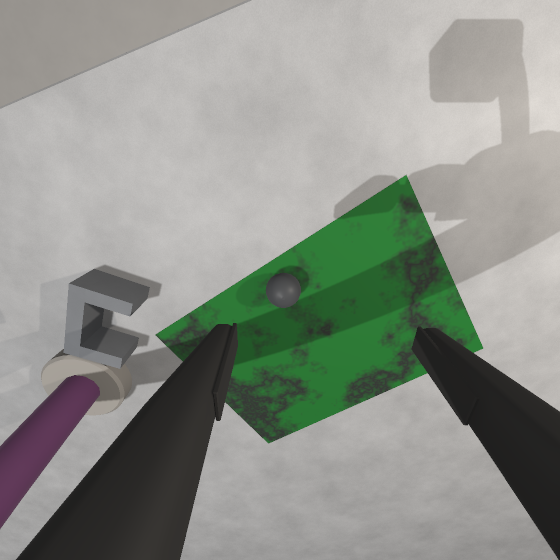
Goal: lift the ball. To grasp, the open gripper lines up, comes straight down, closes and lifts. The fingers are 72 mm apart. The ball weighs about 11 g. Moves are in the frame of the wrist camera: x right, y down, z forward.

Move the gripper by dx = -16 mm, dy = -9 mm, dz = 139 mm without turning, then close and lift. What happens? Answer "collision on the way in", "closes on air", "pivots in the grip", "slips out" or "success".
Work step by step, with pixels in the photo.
Open fingertips: (244, 294) and (321, 295)
Their height above the table: 19 mm
Way in: clear.
The fingers overlap it by 13 mm from their tips.
Width at the pads: 31 mm
Once gripped, the pads press on it about 10° from head-on.
Weight: about 11 g
Center of mass: (283, 290), 3 mm horizontally from the middle of where it's gripped
The pads can hold that.
Answer: success
